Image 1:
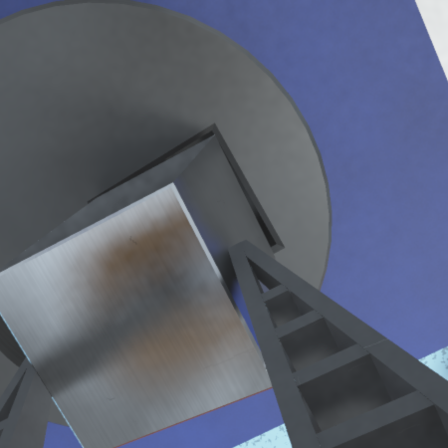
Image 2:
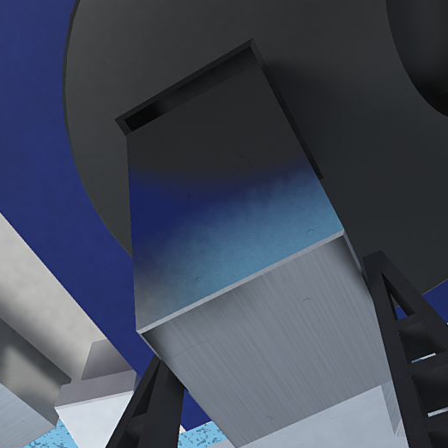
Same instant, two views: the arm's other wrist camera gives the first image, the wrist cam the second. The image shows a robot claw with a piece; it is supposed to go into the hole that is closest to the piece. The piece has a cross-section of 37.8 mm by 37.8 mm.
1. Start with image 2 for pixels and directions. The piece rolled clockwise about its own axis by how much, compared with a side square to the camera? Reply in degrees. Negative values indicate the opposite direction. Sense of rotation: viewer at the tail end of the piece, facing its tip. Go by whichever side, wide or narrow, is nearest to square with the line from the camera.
-11.4

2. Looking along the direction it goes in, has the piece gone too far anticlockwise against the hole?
No

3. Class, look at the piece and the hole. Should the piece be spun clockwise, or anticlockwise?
anticlockwise

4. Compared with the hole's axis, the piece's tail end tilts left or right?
right

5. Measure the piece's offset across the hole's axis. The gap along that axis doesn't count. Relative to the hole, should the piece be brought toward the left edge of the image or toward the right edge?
It should be brought toward the left edge.

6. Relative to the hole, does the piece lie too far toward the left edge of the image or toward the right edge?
It lies too far toward the right edge.

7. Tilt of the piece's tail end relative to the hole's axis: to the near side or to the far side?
far side

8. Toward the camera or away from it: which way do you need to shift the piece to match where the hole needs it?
Toward

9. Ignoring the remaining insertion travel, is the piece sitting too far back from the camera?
Yes.
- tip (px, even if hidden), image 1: (185, 226)
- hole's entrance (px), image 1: (187, 225)
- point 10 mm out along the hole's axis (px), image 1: (188, 236)
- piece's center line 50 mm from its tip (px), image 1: (155, 281)
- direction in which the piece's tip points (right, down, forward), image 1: [0.18, -0.34, 0.92]
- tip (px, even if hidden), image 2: (224, 159)
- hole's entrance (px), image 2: (222, 149)
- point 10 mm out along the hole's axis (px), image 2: (221, 163)
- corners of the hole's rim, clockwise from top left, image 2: (123, 121), (250, 47), (316, 175), (198, 235)
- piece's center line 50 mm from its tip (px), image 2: (256, 264)
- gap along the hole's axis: 4.6 mm
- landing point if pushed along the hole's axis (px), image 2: (224, 153)
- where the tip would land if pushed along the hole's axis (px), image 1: (184, 221)

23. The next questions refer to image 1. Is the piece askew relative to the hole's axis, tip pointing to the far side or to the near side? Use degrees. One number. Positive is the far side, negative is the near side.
5.6

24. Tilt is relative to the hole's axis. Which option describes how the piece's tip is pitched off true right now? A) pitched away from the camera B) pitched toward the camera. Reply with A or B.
A
